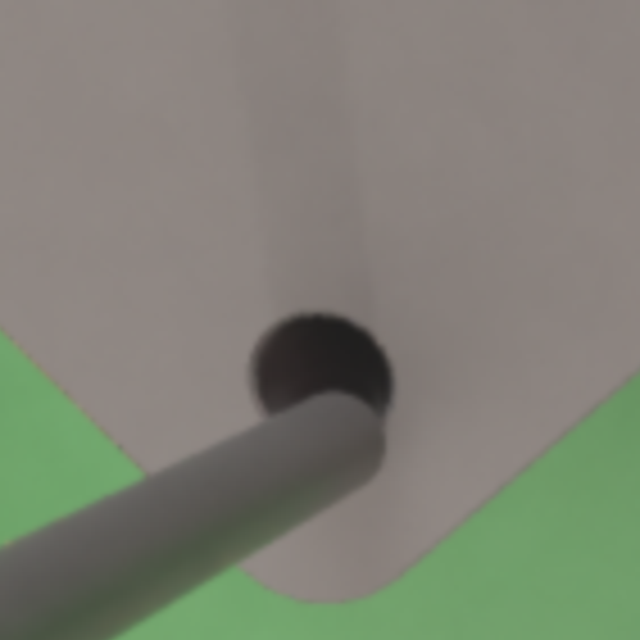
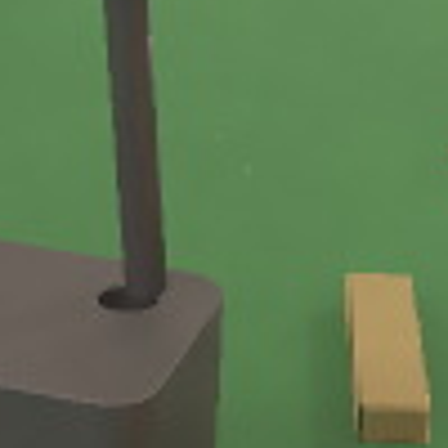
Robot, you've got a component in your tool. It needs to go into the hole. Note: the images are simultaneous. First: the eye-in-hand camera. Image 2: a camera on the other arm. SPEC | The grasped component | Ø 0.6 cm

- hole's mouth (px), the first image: [321, 382]
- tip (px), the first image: [336, 443]
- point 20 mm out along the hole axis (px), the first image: [197, 507]
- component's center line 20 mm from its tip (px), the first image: [190, 522]
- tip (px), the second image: [146, 286]
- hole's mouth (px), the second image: [127, 298]
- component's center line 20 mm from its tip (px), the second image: [137, 161]
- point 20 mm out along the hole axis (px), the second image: [132, 164]
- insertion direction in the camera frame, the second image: [-0.04, 0.95, 0.32]
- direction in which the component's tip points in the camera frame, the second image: [0.05, 0.90, 0.43]
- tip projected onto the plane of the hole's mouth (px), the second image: [146, 290]
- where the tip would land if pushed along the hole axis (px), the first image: [339, 439]

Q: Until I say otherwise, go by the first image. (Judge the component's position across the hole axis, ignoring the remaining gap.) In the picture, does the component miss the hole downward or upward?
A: It misses downward in the picture.

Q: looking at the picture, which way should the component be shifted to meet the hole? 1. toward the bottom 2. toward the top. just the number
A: 2

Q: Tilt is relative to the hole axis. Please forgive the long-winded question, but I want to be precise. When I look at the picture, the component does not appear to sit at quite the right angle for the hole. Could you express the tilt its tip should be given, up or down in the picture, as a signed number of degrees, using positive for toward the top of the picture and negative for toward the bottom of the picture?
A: +8°

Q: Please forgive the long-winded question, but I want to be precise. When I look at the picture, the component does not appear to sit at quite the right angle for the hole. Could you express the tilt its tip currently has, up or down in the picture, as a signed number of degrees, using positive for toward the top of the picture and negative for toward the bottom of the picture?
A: -8°
